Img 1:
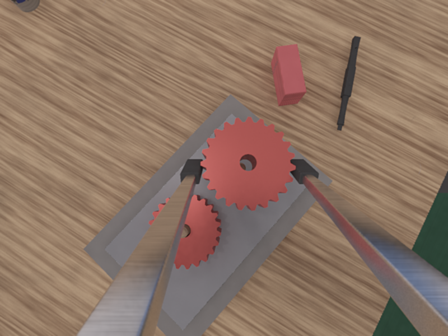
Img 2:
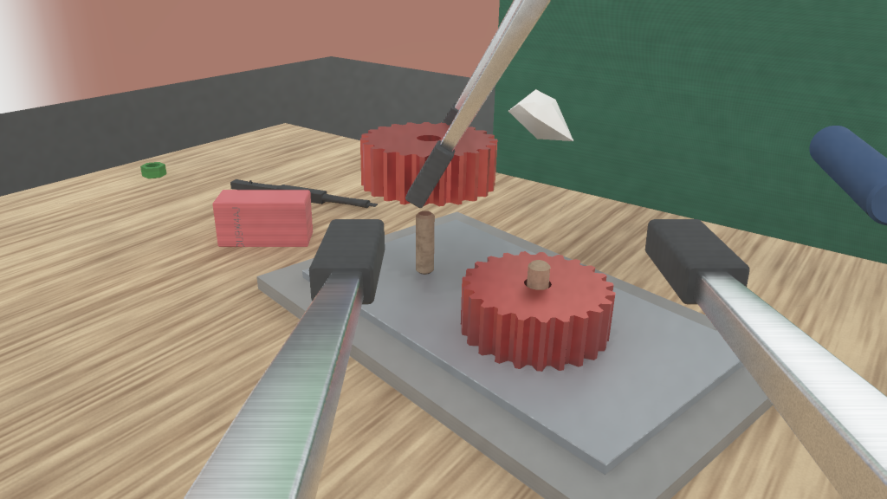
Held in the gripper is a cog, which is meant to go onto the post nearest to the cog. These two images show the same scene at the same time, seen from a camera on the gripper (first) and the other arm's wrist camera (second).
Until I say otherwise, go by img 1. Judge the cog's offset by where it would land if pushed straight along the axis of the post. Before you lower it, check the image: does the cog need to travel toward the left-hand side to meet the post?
Yes
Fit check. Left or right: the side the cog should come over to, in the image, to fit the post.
Left
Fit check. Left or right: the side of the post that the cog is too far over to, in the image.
Right
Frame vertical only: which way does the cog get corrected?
Toward the top
